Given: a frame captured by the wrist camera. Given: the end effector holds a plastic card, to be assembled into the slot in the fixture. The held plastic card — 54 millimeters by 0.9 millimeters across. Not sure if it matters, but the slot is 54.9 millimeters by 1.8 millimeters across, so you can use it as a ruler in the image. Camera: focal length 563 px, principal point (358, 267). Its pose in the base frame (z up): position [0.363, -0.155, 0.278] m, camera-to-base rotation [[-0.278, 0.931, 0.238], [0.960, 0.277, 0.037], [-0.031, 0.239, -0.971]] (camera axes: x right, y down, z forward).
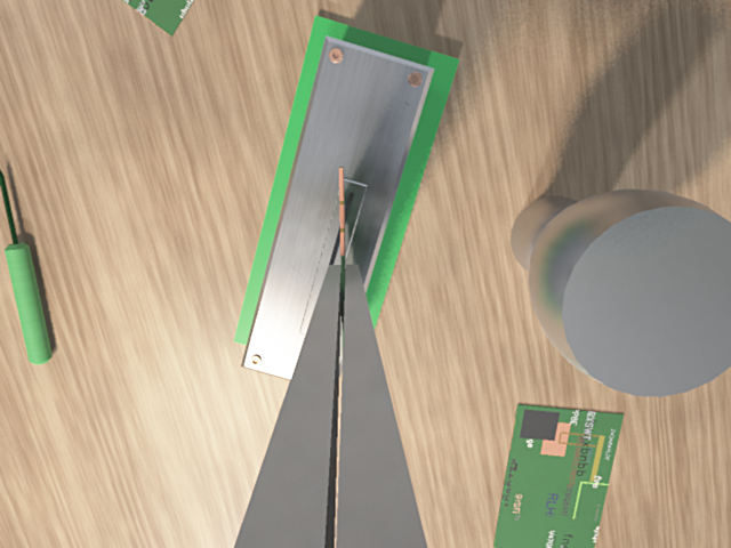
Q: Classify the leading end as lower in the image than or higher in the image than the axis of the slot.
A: Lower
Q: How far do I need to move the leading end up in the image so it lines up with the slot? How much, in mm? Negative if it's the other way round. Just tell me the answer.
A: 2.1
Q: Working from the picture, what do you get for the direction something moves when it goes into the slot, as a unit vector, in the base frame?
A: [0.00, 0.00, -1.00]
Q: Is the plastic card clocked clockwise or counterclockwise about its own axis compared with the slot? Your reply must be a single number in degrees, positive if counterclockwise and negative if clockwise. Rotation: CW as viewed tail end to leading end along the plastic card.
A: 17
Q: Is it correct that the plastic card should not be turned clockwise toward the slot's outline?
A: No
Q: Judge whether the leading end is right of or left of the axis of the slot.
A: Right
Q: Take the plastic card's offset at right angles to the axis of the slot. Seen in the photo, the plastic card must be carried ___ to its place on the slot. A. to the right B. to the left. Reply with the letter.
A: B
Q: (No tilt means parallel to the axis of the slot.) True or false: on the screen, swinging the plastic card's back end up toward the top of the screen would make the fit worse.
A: True
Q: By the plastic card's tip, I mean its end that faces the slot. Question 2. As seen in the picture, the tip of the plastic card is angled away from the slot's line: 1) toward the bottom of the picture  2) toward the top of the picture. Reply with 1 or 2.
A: 1
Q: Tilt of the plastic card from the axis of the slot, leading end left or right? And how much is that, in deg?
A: 3° left
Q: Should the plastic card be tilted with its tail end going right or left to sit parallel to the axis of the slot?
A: Left
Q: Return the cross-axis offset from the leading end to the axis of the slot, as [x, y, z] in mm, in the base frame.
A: [-0.6, -5.4, 0.0]
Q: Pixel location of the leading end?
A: (344, 271)
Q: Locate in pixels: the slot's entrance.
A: (332, 261)
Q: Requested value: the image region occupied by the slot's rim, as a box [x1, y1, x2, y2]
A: [311, 193, 353, 326]
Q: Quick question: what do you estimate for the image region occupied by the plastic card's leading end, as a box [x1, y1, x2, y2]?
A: [342, 201, 346, 340]
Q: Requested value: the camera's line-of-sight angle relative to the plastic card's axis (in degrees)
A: 3
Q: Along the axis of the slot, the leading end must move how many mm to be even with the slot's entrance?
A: Hard to tell from nearly end-on: probably 1 to 23 mm. A side view would help.
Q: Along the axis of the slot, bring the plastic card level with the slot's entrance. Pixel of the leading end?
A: (345, 267)
